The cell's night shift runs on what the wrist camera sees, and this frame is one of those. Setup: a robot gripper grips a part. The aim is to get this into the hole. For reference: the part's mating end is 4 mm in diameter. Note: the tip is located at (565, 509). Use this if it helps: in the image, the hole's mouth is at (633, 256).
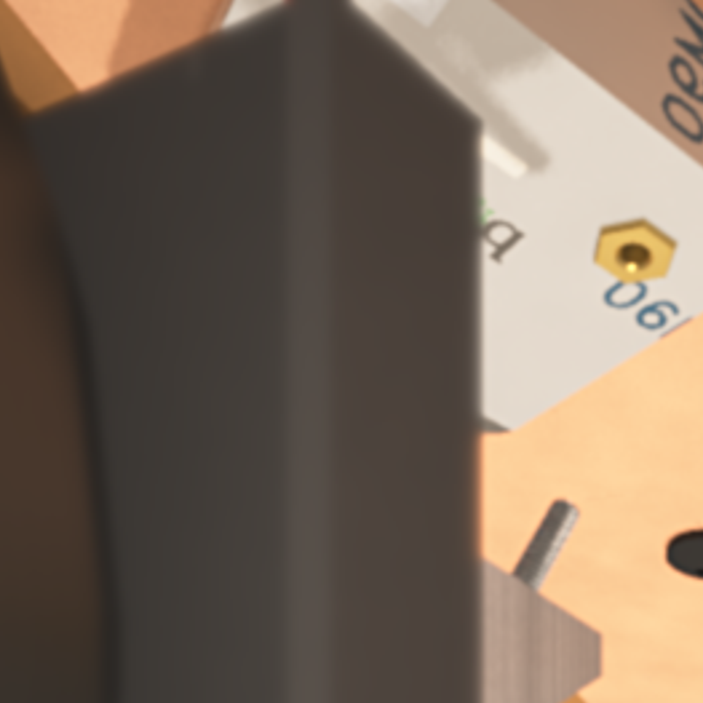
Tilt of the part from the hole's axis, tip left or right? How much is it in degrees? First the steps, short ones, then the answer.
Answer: Tip at (565, 509)
10 mm back along its center line: (533, 567)
If it were straight, that would be at (552, 583)
The difference has a component of 21.0 px left
At about 8.46 px/mm, that's 21.0 / 8.46 = 2.5 mm
Its tail end leans asin(2.5 / 10) = 14° that way, so its tip points right
=> Right, 14°

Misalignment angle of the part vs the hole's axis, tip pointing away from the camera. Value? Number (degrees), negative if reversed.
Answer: 14

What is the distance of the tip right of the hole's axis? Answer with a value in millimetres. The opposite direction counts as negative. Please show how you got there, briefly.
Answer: Tip at (565, 509), hole at (633, 256)
Gap along the axis ≈ 39.3 mm
Pushed straight in, it lands at (613, 253)
Its miss has a component of 20.5 px left
Scale that way ≈ 7.42 px/mm
Offset = 20.5 / 7.42 = 2.8 mm
=> -2.8
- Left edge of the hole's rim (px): (617, 254)
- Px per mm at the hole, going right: 7.4
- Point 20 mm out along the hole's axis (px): (611, 381)
